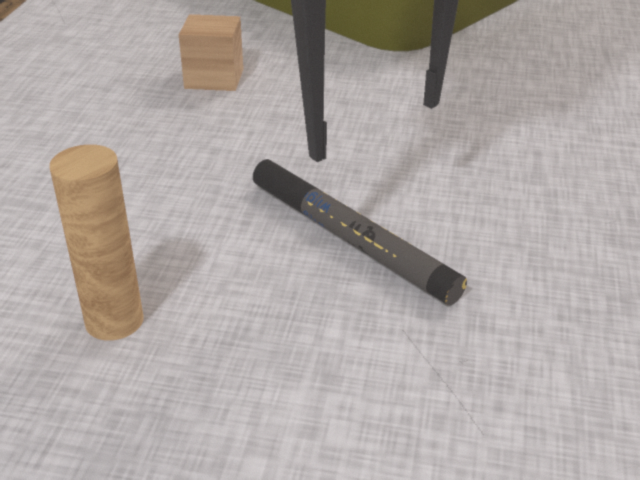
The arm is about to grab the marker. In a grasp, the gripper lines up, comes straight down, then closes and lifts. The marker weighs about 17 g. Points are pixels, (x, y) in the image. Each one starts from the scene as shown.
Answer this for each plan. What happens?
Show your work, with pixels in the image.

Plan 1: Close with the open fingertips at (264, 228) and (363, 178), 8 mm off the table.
Way in: clear.
The fingers overlap it by 8 mm from their tips.
Width at the pads: 15 mm
Once gripped, the pads press on it about 5° from head-on.
Weight: about 17 g
Center of mass: (350, 225), 29 mm horizontally from the middle of where it's gripped
The pads can hold that.
Answer: It's held firmly, and lifts cleanly.

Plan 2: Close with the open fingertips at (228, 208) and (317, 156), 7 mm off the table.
Way in: clear.
The fingers overlap it by 10 mm from their tips.
Width at the pads: 16 mm
Once gripped, the pads press on it head-on.
Weight: about 17 g
Center of mass: (350, 225), 60 mm horizontally from the middle of where it's gripped
The pads can hold that.
Answer: It's held firmly, and lifts cleanly.

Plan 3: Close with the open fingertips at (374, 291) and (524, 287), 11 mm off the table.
Way in: clear.
The fingers overlap it by 5 mm from their tips.
They only catch its edge, so the first finger pushes it aside.
Answer: A finger catches its edge, and pushes it aside.
